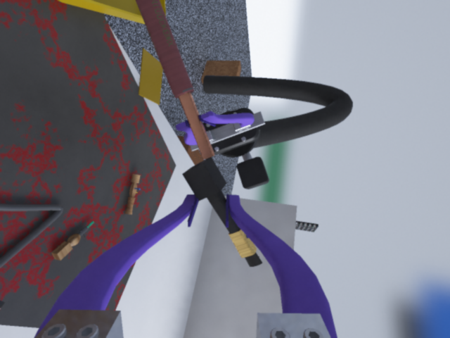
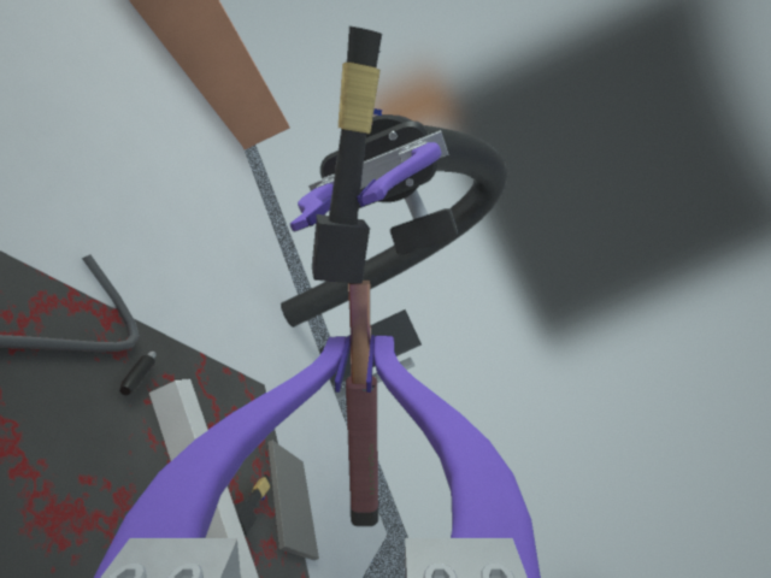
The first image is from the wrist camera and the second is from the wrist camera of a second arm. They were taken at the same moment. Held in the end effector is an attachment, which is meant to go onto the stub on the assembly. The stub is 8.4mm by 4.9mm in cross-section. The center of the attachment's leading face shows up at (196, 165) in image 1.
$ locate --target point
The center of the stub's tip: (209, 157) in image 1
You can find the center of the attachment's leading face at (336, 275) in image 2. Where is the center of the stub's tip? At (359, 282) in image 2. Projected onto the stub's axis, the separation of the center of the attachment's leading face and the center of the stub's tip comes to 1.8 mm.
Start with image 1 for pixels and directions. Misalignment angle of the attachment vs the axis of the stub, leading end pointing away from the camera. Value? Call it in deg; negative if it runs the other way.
2

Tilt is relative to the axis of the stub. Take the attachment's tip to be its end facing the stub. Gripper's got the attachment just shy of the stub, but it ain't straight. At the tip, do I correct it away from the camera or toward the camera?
Toward

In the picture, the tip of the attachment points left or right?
left

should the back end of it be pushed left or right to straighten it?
left

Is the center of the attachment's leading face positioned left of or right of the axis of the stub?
left

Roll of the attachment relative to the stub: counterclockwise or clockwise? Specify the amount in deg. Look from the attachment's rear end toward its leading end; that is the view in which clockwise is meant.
13 deg counterclockwise

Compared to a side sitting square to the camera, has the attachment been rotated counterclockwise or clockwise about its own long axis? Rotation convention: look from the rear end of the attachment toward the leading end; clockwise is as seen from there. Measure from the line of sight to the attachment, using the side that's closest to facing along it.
counterclockwise

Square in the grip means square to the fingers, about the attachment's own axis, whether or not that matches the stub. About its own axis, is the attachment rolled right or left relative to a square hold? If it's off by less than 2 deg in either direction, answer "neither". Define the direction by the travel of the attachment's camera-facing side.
left
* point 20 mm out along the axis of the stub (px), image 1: (219, 183)
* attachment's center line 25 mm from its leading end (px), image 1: (215, 196)
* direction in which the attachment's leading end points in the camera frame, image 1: [-0.49, -0.86, -0.14]
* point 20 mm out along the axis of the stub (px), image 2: (358, 231)
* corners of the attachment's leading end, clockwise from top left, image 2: (311, 267), (356, 270), (362, 284), (313, 280)
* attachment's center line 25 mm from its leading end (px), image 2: (343, 212)
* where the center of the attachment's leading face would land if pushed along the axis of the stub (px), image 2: (336, 279)
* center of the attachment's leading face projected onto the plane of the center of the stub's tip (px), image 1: (195, 162)
